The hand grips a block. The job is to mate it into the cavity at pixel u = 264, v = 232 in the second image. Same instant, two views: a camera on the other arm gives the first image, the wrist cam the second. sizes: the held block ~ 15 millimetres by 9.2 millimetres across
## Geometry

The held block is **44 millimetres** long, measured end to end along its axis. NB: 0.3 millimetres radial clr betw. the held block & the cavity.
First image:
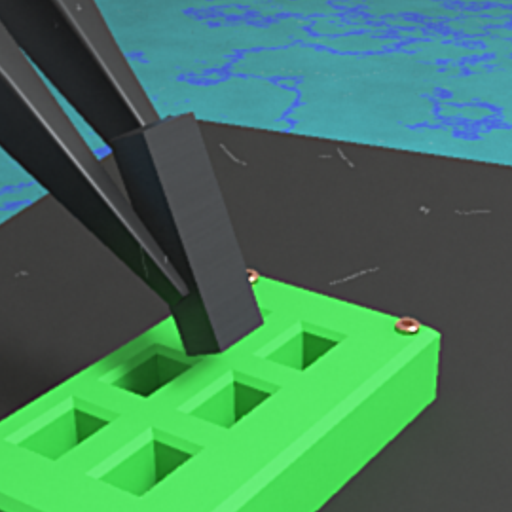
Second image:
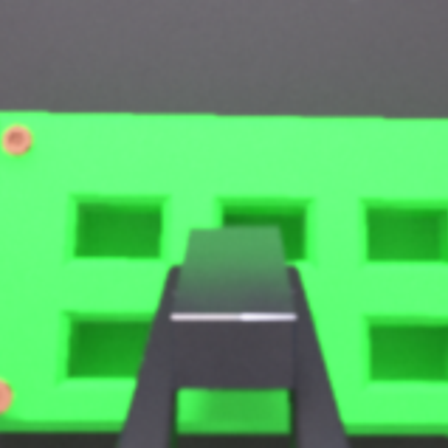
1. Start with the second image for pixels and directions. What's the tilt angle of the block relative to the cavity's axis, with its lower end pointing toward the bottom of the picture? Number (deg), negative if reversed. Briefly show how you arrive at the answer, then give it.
Lower end at [233, 253]
30 mm back along its center line: [233, 314]
If it were straight, that would be at [236, 231]
The difference has a component of 81.8 px toward the bottom of the picture
At about 7.47 px/mm, that's 81.8 / 7.47 = 11.0 mm
Its tail end leans asin(11.0 / 30) = 22° that way, so its lower end points toward the top of the picture
Answer: -22
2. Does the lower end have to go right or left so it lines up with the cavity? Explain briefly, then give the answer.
Lower end at [233, 253], cavity at [264, 232]
Gap along the axis ≈ 9.2 mm
Pushed straight in, it lands at [233, 258]
Its miss has a component of 32.0 px left
Scale that way ≈ 5.65 px/mm
Offset = 32.0 / 5.65 = 5.7 mm
Answer: right
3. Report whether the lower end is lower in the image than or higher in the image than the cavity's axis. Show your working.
Lower end at [233, 253], cavity at [264, 232]
Gap along the axis ≈ 9.2 mm
Pushed straight in, it lands at [233, 258]
Its miss has a component of 26.2 px toward the bottom of the picture
Scale that way ≈ 5.72 px/mm
Offset = 26.2 / 5.72 = 4.6 mm
Answer: lower
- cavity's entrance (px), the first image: [230, 397]
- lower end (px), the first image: [226, 340]
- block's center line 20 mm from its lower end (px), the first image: [193, 246]
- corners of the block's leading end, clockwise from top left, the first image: [187, 357], [231, 327], [265, 324], [222, 354]
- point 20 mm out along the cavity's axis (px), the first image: [226, 309]
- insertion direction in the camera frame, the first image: [-0.03, 0.84, 0.54]
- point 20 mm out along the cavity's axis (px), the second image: [270, 217]
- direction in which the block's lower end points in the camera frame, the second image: [-0.02, -0.08, 1.00]
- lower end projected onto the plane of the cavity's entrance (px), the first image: [228, 379]
